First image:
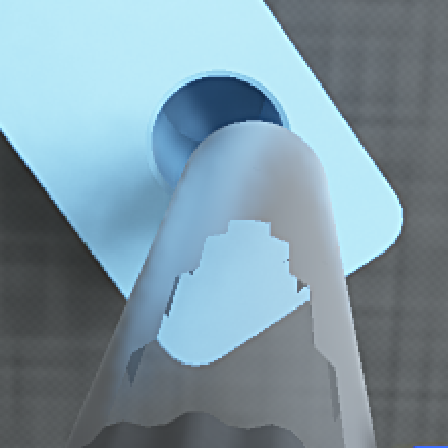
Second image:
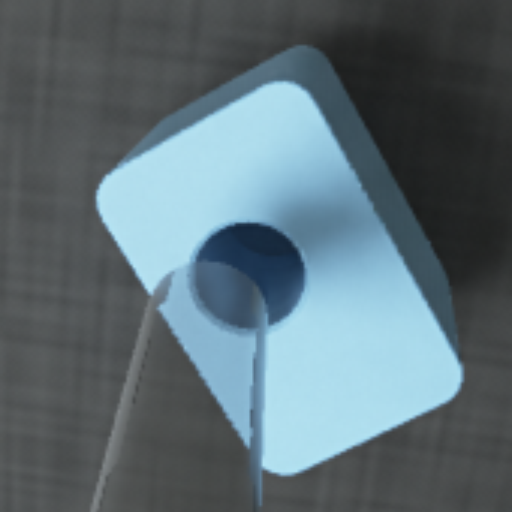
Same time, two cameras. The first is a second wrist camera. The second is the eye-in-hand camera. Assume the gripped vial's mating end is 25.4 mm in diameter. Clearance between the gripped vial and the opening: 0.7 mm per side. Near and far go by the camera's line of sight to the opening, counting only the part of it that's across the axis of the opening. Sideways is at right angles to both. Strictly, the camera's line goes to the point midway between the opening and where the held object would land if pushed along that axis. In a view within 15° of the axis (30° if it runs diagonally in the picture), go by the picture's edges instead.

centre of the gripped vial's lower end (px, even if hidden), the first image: (254, 193)
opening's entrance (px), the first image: (218, 143)
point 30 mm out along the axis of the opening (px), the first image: (222, 181)
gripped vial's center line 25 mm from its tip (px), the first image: (249, 231)
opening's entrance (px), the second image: (248, 278)
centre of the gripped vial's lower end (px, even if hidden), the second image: (207, 316)
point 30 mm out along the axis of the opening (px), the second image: (232, 324)
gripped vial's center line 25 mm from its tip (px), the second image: (198, 368)
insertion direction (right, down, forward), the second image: [0.00, -0.42, 0.91]
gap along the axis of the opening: 31.4 mm
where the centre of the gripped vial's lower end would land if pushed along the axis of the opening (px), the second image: (226, 268)
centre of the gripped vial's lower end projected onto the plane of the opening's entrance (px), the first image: (245, 151)
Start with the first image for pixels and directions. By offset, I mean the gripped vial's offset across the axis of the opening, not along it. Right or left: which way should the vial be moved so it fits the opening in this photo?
left
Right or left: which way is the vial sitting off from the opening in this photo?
right
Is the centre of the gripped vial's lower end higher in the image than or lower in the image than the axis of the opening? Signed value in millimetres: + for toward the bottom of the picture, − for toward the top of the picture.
1.7
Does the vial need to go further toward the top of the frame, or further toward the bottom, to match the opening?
Further toward the top
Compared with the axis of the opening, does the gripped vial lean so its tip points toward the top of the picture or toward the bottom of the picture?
down
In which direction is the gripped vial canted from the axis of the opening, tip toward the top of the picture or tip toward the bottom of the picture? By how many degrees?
2° down
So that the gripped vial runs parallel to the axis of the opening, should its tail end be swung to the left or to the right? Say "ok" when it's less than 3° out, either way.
right
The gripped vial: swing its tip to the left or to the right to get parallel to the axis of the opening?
left
